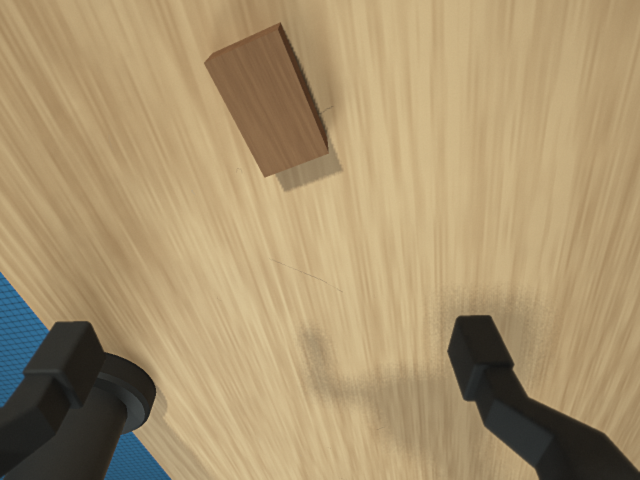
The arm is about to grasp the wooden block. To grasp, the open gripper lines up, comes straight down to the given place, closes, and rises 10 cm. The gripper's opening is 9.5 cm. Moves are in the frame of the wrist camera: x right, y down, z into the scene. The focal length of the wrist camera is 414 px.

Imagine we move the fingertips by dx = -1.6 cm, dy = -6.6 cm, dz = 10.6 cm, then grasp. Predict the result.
It slips out as the fingers close.

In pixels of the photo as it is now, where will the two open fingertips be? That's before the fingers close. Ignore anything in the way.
(175, 165) and (356, 163)

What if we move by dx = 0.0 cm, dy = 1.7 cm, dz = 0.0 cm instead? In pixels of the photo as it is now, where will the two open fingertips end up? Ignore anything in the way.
(100, 401) and (450, 395)

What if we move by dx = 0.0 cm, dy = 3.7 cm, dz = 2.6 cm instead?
(141, 431) and (426, 426)

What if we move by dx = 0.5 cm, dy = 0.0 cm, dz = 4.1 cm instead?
(171, 313) and (428, 309)

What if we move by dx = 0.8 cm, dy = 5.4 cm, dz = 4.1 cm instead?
(182, 458) and (438, 453)

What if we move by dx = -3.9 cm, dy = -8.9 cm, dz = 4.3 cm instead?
(55, 72) and (310, 71)

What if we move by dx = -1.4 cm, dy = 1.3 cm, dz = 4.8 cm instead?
(129, 342) and (376, 338)

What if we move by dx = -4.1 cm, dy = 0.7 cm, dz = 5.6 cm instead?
(72, 324) and (308, 321)
